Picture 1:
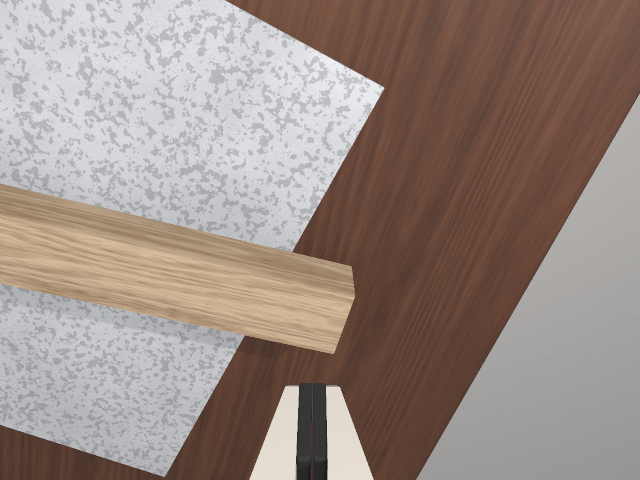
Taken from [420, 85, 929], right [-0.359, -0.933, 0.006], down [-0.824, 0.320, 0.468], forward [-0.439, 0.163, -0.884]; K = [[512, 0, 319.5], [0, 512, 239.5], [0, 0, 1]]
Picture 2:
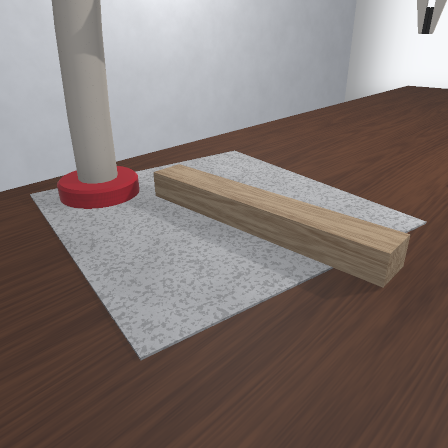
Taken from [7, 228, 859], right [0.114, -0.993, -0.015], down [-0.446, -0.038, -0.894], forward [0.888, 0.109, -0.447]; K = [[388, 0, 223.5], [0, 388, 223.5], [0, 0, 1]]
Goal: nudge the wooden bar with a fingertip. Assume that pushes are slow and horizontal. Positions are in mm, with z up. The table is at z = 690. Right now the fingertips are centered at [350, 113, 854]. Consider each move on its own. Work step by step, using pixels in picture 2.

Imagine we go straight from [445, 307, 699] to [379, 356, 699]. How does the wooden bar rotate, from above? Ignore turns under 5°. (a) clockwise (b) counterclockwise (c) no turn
Center of mass: [256, 211]
Path: [202, 178] to [147, 197]
Looking along the push, its line passes 116 mm right of the center of mass.
Pushing on the right turns it counterclockwise.
Answer: b

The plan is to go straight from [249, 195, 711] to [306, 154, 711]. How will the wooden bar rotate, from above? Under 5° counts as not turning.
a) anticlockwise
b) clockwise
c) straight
Center of mass: [256, 211]
Path: [311, 259] to [355, 225]
Looking along the push, its line passes 89 mm right of the center of mass.
Pushing on the right turns it counterclockwise.
Answer: a

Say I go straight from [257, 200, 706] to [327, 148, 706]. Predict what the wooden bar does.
Center of mass: [256, 211]
Path: [302, 260] to [357, 221]
Looking along the push, its line passes 82 mm right of the center of mass.
Pushing on the right turns it counterclockwise.
Answer: It slides, and turns counterclockwise by about 25° (seen from above).

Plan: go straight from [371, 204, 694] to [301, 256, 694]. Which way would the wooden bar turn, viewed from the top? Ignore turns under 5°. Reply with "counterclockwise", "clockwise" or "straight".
Center of mass: [256, 211]
Path: [290, 210] to [233, 241]
Looking along the push, its line passes 11 mm left of the center of mass.
Pushing on the left turns it clockwise.
Answer: clockwise
